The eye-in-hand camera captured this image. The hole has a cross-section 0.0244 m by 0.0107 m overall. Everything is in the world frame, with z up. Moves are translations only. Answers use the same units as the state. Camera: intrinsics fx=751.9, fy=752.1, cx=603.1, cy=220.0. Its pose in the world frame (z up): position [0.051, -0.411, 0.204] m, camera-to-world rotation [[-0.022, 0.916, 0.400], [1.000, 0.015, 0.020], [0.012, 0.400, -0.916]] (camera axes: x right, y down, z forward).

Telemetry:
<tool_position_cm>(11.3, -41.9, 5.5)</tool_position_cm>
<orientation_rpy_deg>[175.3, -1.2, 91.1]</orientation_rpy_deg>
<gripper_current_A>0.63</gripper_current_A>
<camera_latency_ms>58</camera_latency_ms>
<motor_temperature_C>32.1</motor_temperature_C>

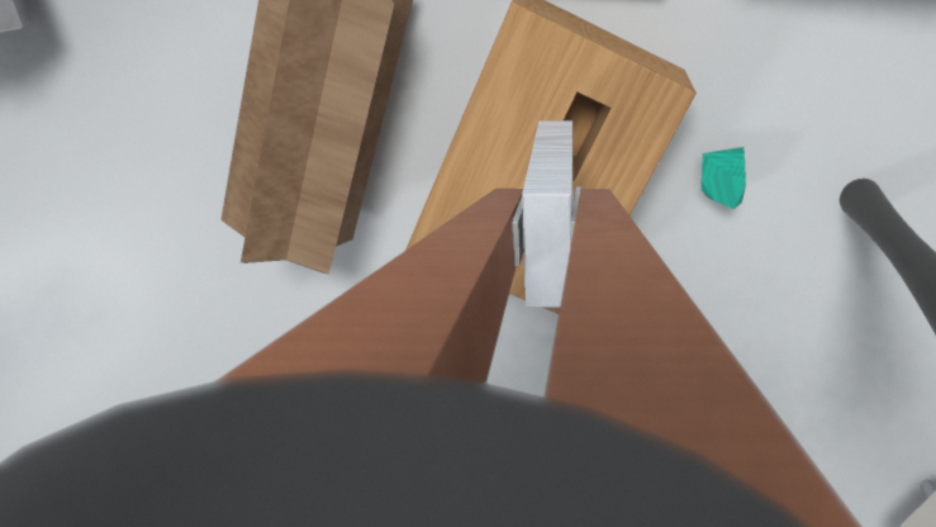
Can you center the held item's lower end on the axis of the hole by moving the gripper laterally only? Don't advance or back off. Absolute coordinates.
(10.9, -41.4, 5.5)
